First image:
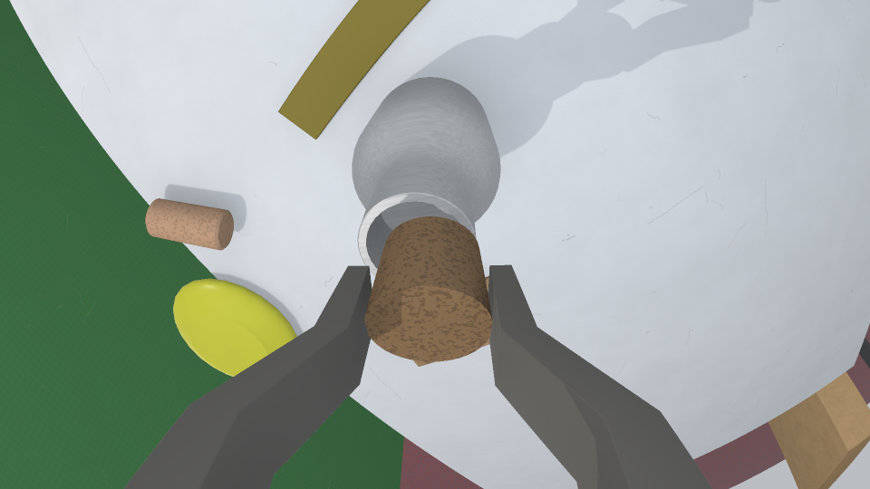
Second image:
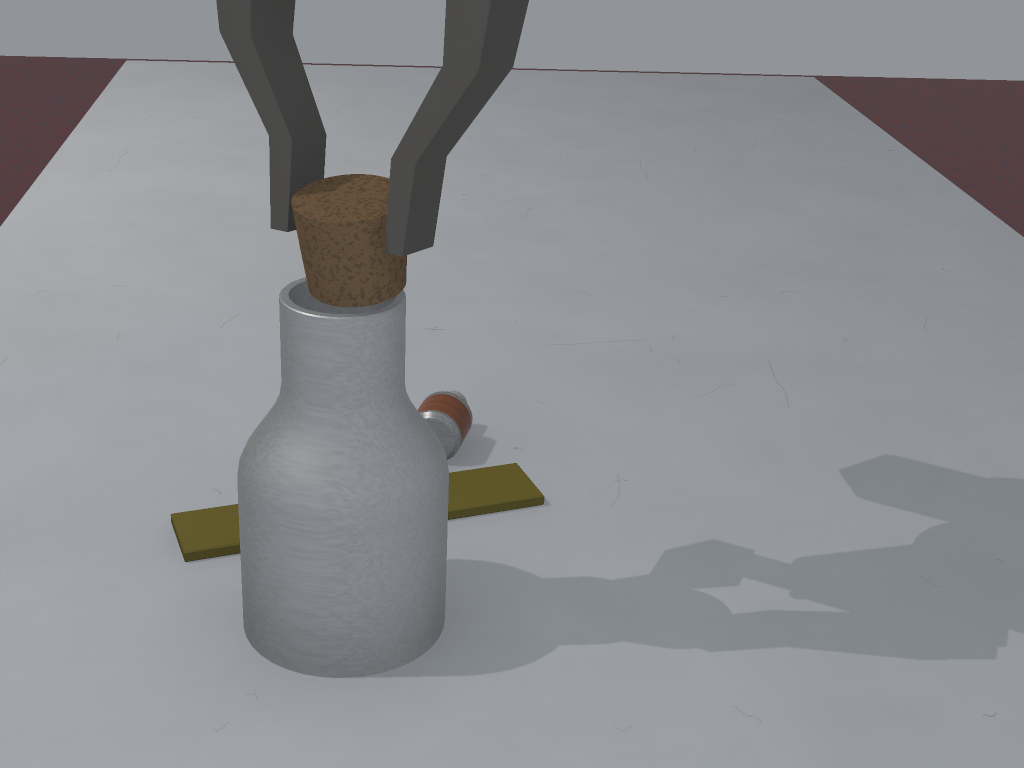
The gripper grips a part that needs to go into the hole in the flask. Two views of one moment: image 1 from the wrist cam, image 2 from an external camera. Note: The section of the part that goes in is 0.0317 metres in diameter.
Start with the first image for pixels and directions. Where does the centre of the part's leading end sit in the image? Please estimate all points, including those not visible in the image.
(431, 253)
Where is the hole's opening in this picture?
(416, 246)
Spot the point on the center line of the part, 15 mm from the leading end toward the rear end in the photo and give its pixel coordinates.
(430, 290)
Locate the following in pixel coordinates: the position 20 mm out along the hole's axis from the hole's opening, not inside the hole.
(411, 286)
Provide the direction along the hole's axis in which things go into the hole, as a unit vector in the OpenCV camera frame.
[0.02, -0.56, 0.83]
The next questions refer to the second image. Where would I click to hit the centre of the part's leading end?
(357, 283)
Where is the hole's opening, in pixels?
(342, 294)
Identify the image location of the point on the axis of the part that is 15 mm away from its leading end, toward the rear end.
(353, 238)
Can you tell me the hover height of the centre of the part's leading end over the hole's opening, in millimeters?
4.4
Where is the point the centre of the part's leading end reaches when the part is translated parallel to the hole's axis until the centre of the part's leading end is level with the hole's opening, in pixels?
(357, 297)
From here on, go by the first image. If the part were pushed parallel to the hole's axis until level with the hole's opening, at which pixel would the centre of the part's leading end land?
(432, 246)
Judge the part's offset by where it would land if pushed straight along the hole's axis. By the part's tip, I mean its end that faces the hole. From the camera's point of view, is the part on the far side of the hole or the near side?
The near side
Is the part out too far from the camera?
No
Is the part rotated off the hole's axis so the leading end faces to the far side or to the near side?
Near side
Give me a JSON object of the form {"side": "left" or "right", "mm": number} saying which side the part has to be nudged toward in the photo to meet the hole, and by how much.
{"side": "left", "mm": 5.0}
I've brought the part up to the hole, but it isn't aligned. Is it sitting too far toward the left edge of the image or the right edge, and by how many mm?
The right edge, 5.0 mm
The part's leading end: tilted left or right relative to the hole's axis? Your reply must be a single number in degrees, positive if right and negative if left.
-1
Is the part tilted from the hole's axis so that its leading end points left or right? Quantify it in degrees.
1 degree left
